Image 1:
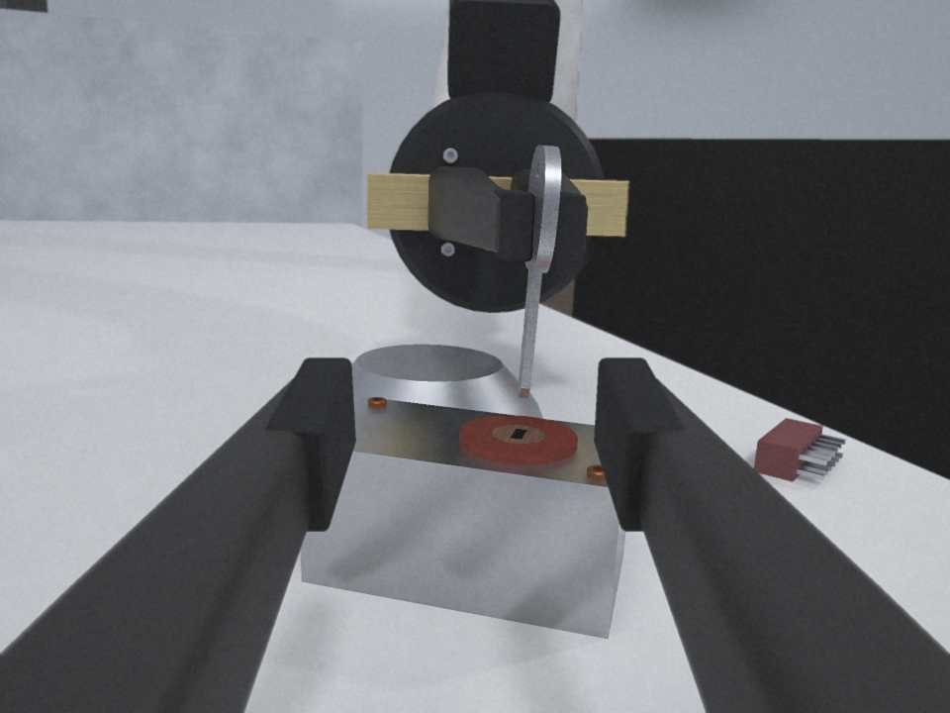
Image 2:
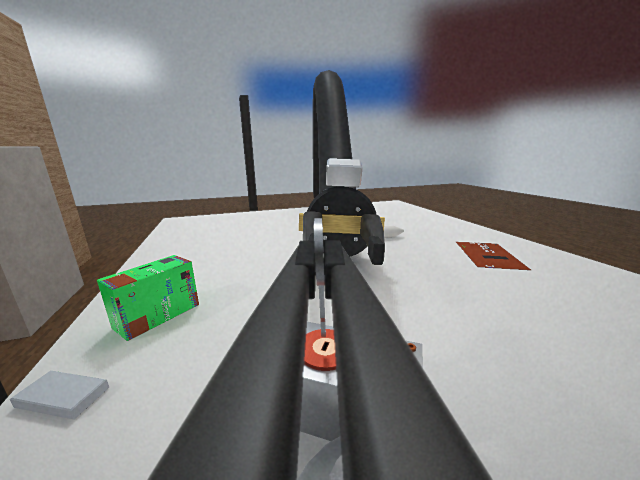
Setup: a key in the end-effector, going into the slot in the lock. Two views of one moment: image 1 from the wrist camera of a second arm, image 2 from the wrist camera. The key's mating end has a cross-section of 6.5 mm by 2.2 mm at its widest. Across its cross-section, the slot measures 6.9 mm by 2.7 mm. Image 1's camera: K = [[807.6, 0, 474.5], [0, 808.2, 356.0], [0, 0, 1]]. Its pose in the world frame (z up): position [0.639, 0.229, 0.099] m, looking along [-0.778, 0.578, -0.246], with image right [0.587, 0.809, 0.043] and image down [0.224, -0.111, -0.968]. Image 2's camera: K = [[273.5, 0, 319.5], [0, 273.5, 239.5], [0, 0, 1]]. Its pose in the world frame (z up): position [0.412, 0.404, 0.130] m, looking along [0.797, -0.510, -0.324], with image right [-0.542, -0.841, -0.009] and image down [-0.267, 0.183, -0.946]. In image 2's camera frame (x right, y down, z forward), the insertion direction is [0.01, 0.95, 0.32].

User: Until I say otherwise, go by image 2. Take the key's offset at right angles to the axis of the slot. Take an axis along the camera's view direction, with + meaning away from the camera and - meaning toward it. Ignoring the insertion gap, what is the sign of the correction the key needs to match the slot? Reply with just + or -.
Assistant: +
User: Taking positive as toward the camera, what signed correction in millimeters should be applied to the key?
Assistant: -2.8 mm
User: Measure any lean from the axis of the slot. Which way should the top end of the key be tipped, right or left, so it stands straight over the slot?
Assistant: It should be tipped right.
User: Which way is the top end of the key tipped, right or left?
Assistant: It's tipped left.
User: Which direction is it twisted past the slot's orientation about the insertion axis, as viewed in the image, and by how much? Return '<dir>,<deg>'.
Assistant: counterclockwise,18
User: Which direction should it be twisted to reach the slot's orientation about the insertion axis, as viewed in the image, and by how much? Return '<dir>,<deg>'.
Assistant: clockwise,18
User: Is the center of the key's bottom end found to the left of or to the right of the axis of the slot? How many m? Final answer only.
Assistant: 0.0008 m left
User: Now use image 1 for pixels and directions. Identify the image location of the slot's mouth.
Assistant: [518, 434]
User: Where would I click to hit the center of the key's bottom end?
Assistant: [522, 396]
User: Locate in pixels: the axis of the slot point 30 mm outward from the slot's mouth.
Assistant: [526, 305]
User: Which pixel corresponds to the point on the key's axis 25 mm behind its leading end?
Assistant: [533, 290]
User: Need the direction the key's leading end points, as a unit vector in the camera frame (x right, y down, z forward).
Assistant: [-0.08, 0.96, 0.26]
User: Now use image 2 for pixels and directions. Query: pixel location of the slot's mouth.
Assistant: [325, 346]
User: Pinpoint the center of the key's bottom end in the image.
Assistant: [323, 336]
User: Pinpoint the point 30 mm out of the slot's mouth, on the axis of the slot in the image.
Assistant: [325, 292]
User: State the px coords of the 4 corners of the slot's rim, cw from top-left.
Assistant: [324, 341], [329, 342], [325, 351], [320, 350]
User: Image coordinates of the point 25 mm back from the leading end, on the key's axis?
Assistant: [321, 289]
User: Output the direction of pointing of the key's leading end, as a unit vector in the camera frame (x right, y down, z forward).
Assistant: [0.04, 0.95, 0.31]
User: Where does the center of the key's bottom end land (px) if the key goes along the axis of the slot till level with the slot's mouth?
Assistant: [323, 350]
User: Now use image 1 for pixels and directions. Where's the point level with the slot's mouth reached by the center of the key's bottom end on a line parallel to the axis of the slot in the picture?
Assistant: [520, 430]
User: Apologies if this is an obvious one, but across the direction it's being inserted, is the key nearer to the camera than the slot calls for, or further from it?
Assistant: further
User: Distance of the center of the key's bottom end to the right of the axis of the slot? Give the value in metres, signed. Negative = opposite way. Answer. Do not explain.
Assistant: 0.0005
